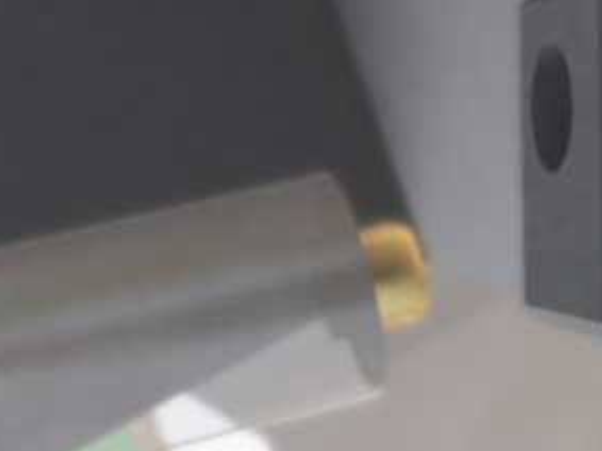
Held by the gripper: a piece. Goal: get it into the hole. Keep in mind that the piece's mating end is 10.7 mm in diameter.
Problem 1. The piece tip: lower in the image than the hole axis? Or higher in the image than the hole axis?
Lower
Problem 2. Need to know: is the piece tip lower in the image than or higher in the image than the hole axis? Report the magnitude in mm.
Lower, 14.7 mm
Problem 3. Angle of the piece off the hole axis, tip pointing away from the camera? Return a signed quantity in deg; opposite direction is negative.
-1
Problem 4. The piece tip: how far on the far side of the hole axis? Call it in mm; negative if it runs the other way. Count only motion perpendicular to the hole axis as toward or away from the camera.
43.6
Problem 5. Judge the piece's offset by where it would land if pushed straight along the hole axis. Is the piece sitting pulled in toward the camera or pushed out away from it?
Pushed out away from the camera, 43.6 mm.
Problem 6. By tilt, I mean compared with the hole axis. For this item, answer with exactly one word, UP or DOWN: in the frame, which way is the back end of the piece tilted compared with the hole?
DOWN
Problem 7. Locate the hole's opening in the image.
[551, 107]
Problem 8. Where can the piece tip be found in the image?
[414, 268]
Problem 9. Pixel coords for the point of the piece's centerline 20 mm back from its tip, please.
[226, 315]
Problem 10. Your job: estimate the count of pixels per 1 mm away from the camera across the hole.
3.8
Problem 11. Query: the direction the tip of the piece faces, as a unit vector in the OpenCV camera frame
[0.92, -0.22, 0.33]
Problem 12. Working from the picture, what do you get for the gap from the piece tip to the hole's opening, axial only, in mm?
1.3 mm
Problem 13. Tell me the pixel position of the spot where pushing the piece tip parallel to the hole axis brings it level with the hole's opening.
[425, 267]
